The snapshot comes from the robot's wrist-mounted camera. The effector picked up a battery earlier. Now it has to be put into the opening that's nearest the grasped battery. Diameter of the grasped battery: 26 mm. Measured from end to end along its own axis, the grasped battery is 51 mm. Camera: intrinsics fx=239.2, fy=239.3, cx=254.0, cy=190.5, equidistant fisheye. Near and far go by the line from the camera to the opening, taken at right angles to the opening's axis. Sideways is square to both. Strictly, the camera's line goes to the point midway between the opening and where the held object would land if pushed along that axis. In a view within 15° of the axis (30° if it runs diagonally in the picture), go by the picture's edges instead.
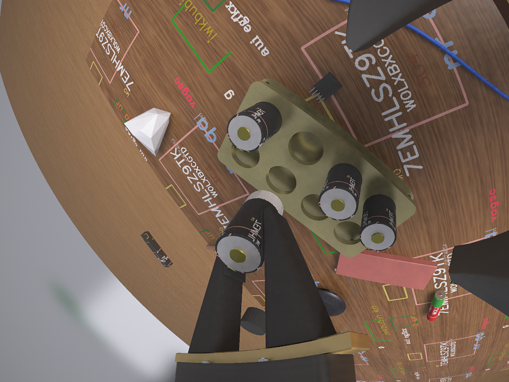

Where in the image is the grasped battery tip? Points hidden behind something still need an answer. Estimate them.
[264, 207]
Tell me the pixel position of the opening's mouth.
[280, 180]
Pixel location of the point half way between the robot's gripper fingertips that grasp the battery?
[253, 226]
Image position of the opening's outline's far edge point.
[273, 190]
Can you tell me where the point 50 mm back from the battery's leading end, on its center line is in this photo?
[238, 254]
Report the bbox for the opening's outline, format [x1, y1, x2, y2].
[265, 166, 296, 194]
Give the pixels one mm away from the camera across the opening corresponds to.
1.0
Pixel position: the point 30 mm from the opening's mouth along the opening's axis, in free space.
[266, 200]
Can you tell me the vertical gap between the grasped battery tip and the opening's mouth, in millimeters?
41.6 mm
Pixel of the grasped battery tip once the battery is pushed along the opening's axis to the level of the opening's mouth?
[285, 177]
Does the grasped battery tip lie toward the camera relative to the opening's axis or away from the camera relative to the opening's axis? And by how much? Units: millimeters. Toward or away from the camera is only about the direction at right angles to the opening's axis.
toward, 4.8 mm
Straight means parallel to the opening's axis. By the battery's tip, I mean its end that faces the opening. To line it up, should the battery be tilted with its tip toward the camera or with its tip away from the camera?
Tilt it 11° with its tip toward the camera.
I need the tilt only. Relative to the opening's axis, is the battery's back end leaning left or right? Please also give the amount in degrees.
right, 4°
